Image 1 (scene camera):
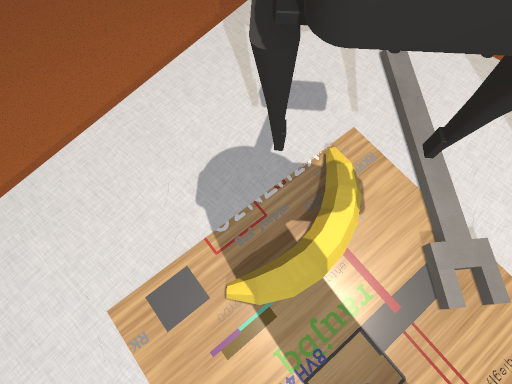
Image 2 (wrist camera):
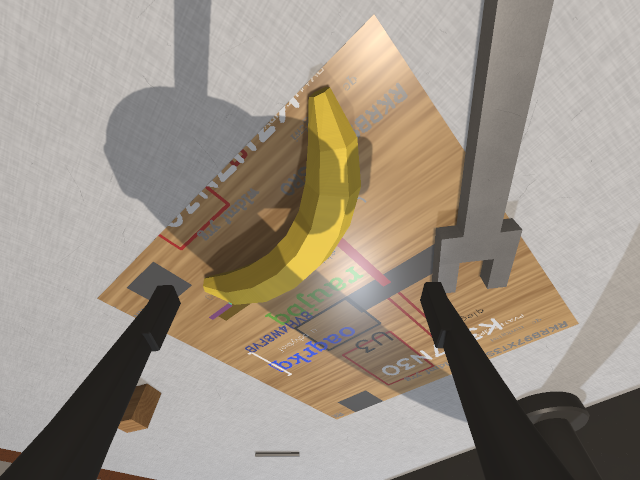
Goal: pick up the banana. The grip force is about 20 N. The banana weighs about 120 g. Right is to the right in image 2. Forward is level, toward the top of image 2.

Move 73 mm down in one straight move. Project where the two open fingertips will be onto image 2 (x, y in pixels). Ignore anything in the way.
[222, 200] and [389, 197]

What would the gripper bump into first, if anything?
Nothing
